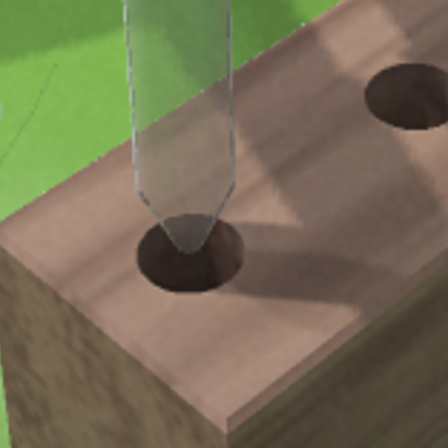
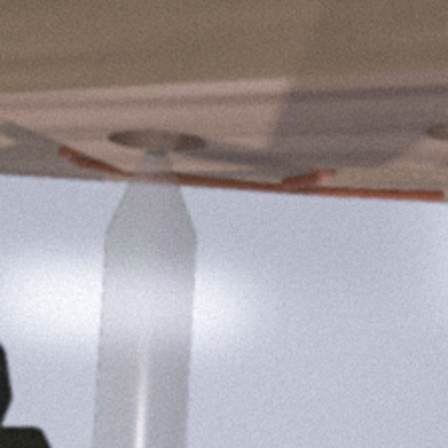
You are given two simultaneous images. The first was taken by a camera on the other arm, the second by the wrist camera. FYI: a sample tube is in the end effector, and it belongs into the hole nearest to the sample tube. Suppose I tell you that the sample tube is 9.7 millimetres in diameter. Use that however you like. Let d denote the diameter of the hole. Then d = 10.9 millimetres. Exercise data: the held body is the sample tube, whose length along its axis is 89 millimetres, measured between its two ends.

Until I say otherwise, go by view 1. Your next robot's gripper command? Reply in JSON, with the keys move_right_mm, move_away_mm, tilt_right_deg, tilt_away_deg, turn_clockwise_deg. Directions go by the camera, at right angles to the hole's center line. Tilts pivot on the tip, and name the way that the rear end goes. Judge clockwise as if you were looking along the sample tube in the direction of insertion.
{"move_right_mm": 0.1, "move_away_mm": 0.1, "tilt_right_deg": 0, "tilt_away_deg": 0, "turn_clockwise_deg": 0}
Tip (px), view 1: (189, 244)
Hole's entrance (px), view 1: (190, 253)
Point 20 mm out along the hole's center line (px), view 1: (183, 100)
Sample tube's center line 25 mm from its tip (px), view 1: (179, 50)
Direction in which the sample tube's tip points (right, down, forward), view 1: [0.00, 0.83, 0.55]
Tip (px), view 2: (156, 153)
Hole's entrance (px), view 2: (157, 141)
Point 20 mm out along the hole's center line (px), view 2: (147, 329)
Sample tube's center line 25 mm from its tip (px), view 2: (142, 388)
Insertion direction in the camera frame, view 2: [0.05, -1.00, 0.04]
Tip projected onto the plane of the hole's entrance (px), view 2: (156, 141)
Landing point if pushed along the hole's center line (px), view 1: (189, 254)
